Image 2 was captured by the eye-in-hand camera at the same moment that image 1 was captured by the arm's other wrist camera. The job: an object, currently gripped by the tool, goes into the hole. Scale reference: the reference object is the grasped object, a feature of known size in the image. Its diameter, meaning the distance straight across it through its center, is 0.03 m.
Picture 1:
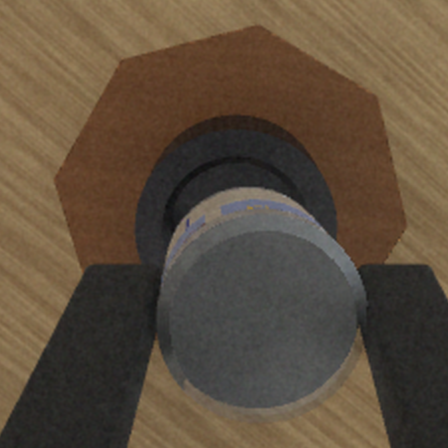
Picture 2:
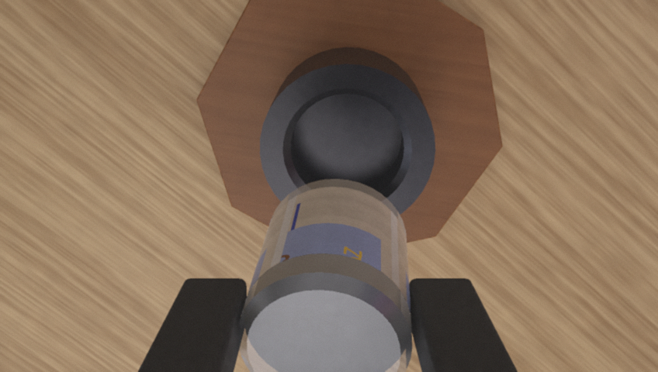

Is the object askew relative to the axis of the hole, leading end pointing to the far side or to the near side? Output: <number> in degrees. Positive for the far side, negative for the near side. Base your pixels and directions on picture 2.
-6
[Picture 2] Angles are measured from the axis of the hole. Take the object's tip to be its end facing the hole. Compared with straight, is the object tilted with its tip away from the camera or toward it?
It's tilted with its tip toward the camera.
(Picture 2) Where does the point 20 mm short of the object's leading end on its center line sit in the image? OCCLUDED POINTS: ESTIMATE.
x=330, y=290
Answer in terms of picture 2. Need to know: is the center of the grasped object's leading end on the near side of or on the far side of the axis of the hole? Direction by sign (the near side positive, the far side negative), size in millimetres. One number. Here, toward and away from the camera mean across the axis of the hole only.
-5
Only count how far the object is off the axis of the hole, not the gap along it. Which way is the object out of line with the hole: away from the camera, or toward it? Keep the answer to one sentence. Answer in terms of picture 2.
It is out of line away from the camera.
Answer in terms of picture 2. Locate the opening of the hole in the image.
x=347, y=151
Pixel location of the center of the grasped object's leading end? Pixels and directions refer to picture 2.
x=337, y=235
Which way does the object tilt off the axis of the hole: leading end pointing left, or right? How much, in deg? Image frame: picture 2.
2° right
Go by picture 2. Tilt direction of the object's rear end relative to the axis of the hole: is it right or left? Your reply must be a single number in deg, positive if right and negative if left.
-2
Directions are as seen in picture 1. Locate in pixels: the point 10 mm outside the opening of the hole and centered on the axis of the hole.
x=236, y=241
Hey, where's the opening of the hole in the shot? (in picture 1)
x=236, y=229
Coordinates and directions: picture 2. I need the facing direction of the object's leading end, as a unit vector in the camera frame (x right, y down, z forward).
[0.08, -0.46, 0.89]
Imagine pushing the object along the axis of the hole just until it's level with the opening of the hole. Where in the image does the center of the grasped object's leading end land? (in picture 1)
x=242, y=208
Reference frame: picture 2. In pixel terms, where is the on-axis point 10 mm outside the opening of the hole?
x=346, y=163
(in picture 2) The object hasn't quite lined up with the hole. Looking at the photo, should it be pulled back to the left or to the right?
It should be pulled back to the right.
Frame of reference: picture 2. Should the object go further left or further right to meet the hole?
right
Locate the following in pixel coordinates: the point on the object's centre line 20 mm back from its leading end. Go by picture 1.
x=255, y=292
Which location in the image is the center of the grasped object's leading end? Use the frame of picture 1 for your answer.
x=247, y=265
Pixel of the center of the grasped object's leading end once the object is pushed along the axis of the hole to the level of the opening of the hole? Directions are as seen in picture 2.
x=341, y=168
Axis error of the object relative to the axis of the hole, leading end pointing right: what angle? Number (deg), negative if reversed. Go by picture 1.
-2
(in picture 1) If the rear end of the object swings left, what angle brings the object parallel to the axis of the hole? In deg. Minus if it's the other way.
2
